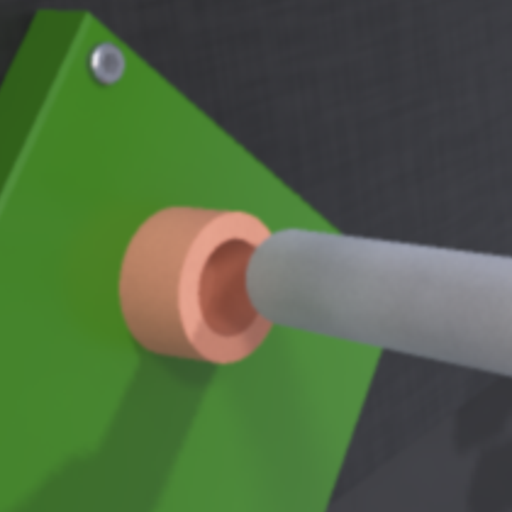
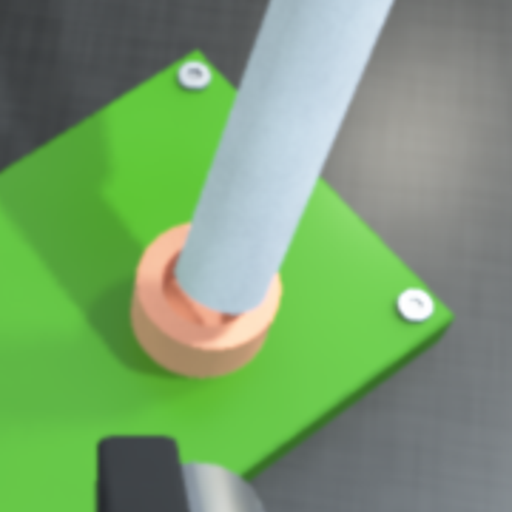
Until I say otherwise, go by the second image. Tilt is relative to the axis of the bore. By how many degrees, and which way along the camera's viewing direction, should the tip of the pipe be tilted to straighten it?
22° away from the camera
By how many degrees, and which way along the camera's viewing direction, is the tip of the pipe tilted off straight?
22° toward the camera
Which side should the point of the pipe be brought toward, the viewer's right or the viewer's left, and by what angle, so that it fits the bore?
The viewer's right, 4°
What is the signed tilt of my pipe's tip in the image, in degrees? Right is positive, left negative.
-4°
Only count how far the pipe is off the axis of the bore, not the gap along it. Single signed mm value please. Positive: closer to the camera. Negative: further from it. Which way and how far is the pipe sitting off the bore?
3.6
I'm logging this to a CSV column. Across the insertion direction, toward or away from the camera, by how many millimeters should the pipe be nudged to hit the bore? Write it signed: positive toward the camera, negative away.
-3.6
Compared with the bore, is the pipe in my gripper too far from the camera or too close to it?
It's too close to the camera.
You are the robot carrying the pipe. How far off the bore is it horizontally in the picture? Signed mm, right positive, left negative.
+1.8 mm
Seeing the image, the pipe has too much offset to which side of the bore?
The right
